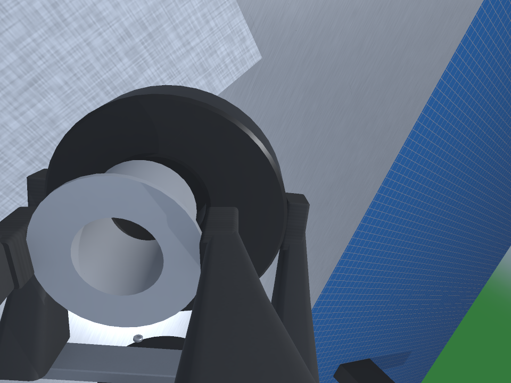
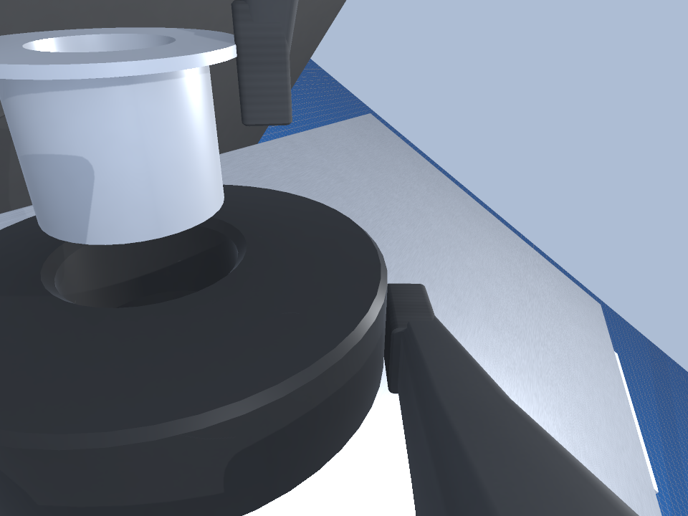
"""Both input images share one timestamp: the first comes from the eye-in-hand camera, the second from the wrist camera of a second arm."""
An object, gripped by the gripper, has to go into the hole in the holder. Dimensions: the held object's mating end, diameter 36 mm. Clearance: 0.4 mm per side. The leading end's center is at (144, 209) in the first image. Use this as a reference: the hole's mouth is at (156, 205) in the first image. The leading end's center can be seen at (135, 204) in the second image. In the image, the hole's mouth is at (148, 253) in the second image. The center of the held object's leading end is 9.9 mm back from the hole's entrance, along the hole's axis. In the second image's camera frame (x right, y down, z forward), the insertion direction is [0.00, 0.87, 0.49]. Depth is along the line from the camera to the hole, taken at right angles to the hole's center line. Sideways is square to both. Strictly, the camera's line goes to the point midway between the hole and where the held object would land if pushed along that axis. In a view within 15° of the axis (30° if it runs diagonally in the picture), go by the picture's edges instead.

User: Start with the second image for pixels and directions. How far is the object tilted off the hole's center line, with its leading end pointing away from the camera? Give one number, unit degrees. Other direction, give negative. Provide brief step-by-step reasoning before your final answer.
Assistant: Leading end at (135, 204)
30 mm back along its center line: (104, 50)
If it were straight, that would be at (103, 50)
The difference has a component of 0.0 px nearer to the camera
At about 0.75 px/mm, that's 0.0 / 0.75 = 0.0 mm
Its tail end leans asin(0.0 / 30) = 0° that way
Final answer: 0
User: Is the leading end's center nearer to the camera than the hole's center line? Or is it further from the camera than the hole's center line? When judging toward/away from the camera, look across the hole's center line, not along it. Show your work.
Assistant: The second image: leading end at (135, 204), hole at (148, 253)
The first image: leading end at (144, 209), hole at (156, 205)
Let g be the gap along the axis, d the offset away from the second image's camera, and s the offset to the right in the second image
s ≈ -0.6 mm
In the second image it looks 10.3 mm out along the axis: 0.89 g + 0.45 d = 10.3
In the first image it looks 2.9 mm out along the axis: 0.47 g - 0.62 d - 0.62 s = 2.9
Solving: g = 9.9 mm, d = 3.4 mm
Final answer: further
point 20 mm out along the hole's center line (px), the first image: (143, 230)
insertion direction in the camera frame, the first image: [-0.02, -0.39, 0.92]
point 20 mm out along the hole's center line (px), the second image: (130, 161)
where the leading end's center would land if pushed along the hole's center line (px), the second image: (144, 246)
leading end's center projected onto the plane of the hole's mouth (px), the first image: (151, 197)
